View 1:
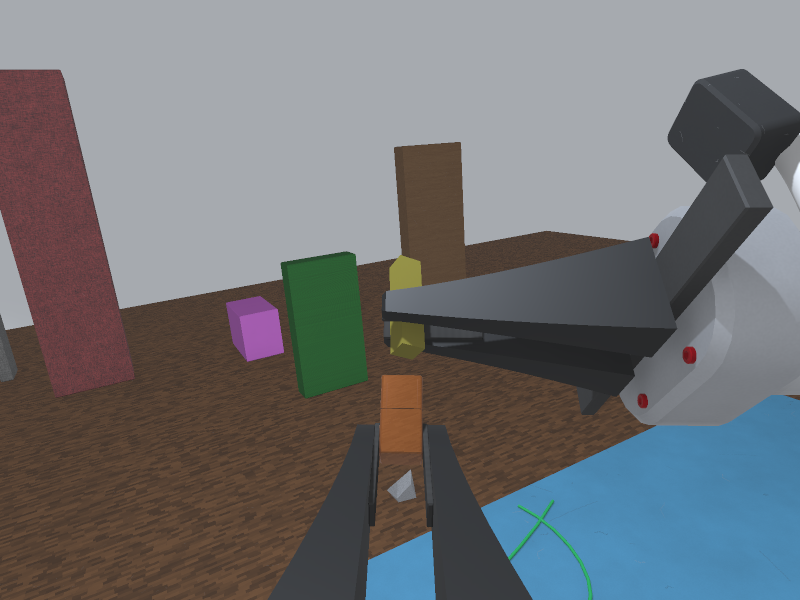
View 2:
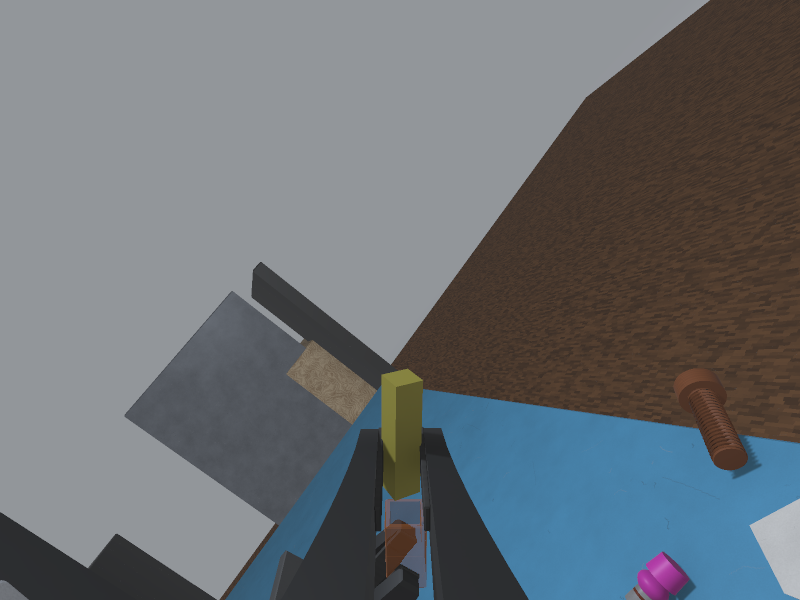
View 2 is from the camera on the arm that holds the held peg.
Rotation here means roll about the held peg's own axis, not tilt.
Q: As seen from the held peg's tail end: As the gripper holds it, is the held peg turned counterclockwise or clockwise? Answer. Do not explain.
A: counterclockwise

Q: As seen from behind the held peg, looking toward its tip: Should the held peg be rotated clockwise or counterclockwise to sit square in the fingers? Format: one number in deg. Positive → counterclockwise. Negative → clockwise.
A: -28.7

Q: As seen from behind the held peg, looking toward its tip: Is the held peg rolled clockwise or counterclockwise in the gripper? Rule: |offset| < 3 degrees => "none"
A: counterclockwise
